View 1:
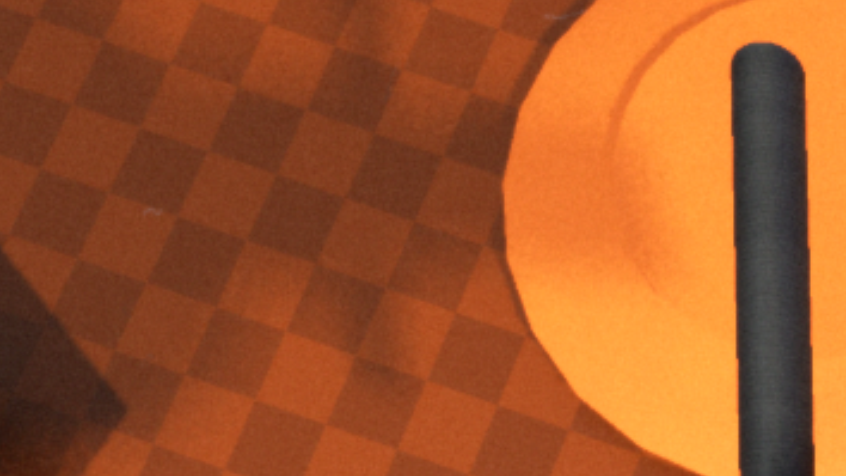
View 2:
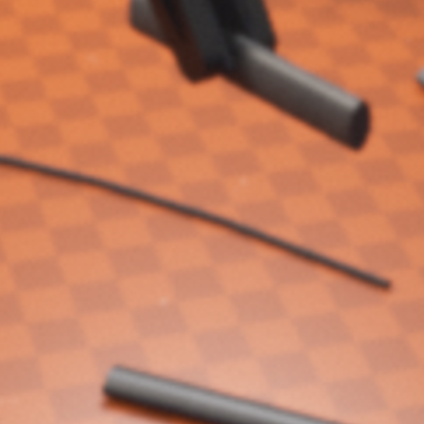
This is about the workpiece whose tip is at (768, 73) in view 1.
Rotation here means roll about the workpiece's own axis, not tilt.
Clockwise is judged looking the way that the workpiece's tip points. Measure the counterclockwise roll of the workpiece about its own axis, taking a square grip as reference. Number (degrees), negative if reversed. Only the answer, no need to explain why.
+8
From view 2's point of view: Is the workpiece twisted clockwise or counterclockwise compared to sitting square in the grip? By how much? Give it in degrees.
8 deg clockwise
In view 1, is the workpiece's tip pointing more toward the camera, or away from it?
Away
